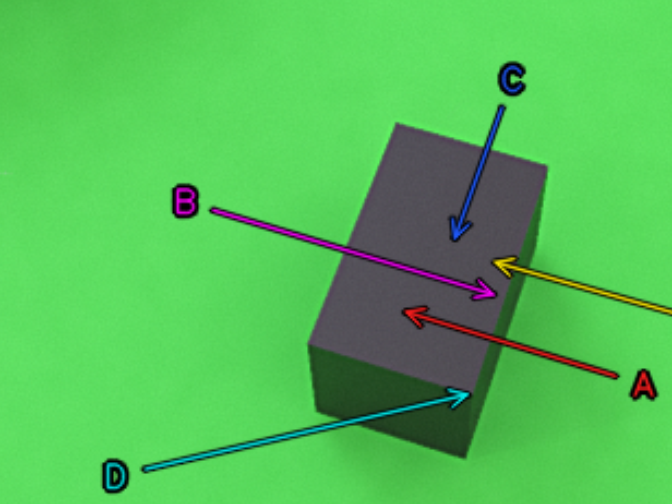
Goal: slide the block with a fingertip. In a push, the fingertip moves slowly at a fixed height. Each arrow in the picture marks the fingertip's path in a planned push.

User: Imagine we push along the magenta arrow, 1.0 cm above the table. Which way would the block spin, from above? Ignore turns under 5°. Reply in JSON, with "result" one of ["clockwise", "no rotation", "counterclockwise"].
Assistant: {"result": "clockwise"}
